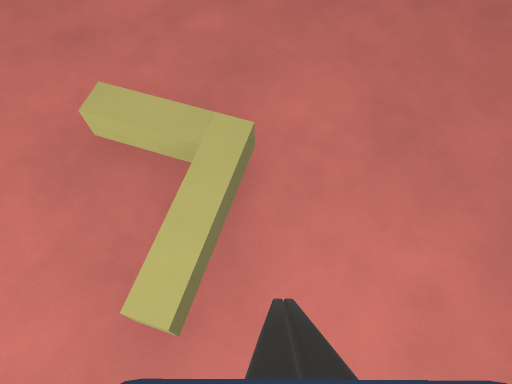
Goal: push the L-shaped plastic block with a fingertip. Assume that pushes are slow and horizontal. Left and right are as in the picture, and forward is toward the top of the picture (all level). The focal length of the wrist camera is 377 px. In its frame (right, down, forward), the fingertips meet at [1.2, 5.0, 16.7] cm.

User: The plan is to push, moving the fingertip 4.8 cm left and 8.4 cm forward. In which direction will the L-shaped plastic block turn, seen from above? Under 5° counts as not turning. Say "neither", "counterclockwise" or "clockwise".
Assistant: counterclockwise
